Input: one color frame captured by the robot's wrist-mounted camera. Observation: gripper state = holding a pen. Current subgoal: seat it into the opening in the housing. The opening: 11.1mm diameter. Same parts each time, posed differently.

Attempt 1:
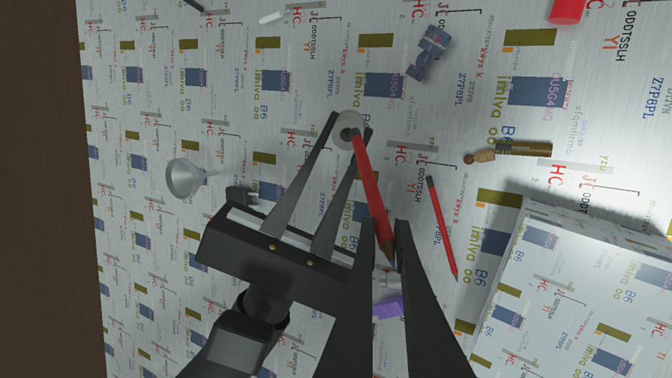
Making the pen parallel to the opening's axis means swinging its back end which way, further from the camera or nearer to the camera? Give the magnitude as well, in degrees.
Nearer, 6 degrees
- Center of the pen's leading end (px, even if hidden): [354, 131]
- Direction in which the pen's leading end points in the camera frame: [-0.08, -0.55, 0.83]

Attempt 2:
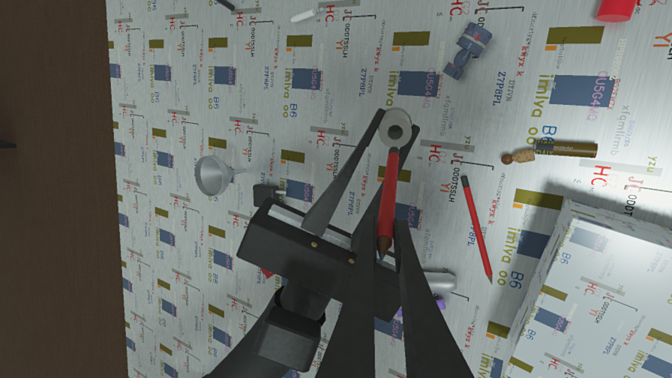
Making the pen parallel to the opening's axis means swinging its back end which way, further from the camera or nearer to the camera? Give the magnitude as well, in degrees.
Further, 1 degree
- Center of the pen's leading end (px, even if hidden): [394, 151]
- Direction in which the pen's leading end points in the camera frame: [0.19, -0.43, 0.88]

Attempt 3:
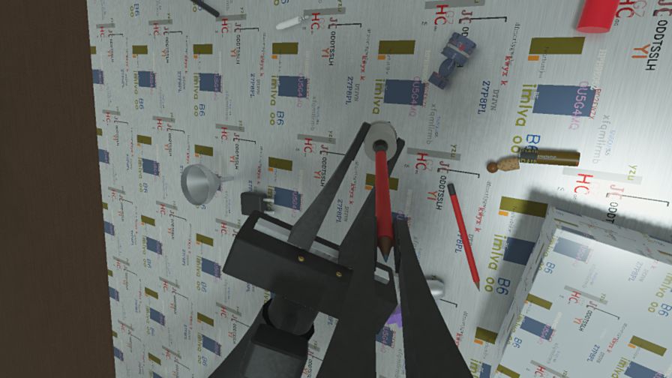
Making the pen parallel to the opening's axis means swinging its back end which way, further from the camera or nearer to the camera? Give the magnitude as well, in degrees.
0 degrees
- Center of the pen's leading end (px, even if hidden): [380, 149]
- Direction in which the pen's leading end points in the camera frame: [0.10, -0.44, 0.89]
